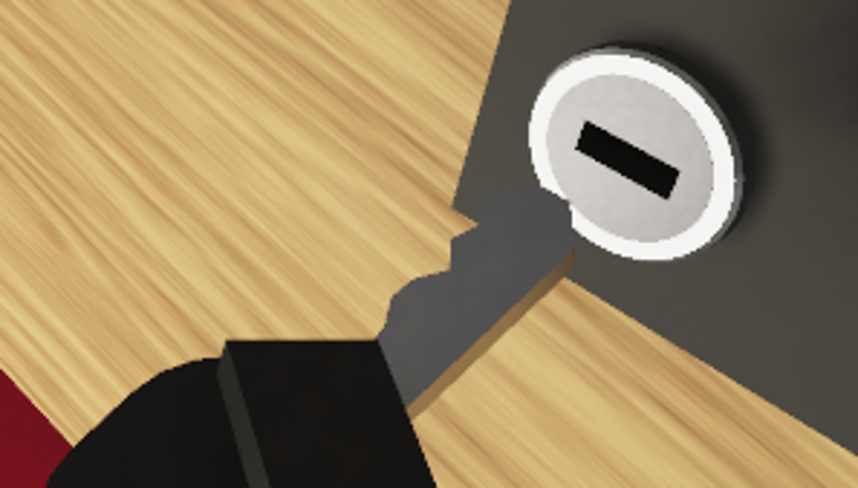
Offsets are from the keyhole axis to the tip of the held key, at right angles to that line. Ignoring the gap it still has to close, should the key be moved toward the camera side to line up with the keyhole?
No
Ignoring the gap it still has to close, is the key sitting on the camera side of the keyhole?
Yes
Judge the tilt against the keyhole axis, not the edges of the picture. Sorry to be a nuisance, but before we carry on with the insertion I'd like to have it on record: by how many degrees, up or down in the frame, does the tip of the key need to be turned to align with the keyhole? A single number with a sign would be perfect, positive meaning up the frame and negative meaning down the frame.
-12°
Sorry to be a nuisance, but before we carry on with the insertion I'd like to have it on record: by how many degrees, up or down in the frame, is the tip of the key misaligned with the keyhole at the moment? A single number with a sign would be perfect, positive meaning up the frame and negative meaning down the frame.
+12°
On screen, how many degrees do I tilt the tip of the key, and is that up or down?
12°, down
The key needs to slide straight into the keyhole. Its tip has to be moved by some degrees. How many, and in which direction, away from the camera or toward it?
18 degrees, away from the camera.
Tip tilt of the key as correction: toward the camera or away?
As correction, the tip should be tilted 18° away from the camera.
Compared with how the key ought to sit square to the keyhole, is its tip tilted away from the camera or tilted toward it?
Toward it
